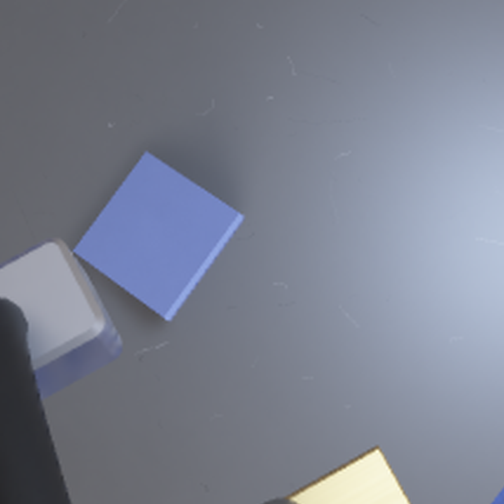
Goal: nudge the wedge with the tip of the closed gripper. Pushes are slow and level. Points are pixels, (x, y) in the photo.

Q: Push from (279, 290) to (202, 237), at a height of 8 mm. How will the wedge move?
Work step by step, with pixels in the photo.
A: In the photo, it goes mostly left.
The center of mass is at (170, 244).
The push's line passes above the center of mass.
Pushing left, above the center of mass, turns it counterclockwise.
Answer: It slides, and turns counterclockwise by about 15° (seen from above).
